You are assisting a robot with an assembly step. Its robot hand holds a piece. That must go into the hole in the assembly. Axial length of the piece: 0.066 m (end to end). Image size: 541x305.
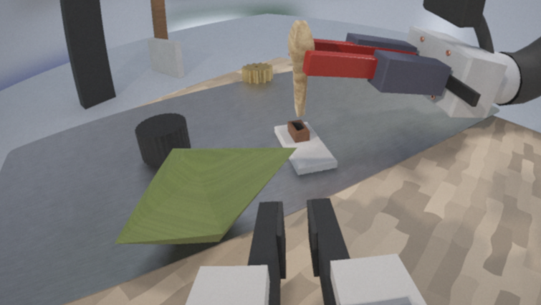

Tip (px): (299, 112)
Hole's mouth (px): (298, 125)
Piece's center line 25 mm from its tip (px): (300, 80)
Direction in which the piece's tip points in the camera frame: [-0.03, 0.79, 0.61]
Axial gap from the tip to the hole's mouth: 13.3 mm
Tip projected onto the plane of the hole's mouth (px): (299, 128)
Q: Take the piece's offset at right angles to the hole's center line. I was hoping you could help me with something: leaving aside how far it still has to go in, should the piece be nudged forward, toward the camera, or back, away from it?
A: back
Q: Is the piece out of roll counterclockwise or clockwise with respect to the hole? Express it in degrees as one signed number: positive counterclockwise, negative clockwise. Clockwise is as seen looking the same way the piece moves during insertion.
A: -10
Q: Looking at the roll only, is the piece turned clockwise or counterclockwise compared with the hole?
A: Clockwise
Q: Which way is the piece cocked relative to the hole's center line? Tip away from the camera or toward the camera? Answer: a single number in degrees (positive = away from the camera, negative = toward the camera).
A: 5
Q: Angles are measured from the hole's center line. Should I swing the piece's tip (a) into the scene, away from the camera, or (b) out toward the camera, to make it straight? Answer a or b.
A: b
